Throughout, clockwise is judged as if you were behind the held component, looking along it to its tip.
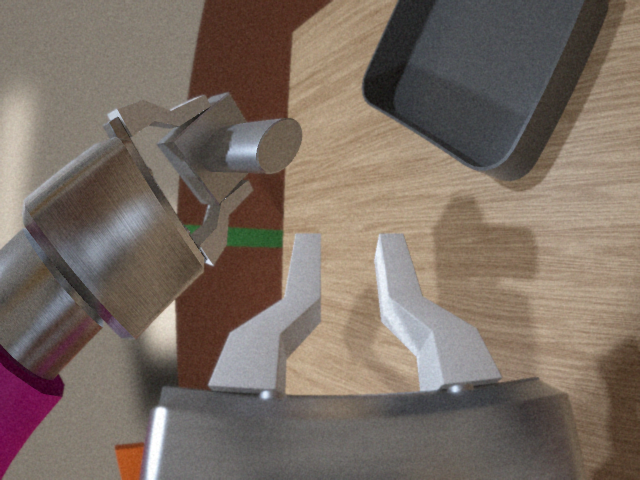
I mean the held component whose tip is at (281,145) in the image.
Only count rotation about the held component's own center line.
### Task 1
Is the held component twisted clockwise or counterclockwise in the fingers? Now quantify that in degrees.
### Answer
clockwise, 8°
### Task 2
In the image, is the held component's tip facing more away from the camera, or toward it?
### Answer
toward
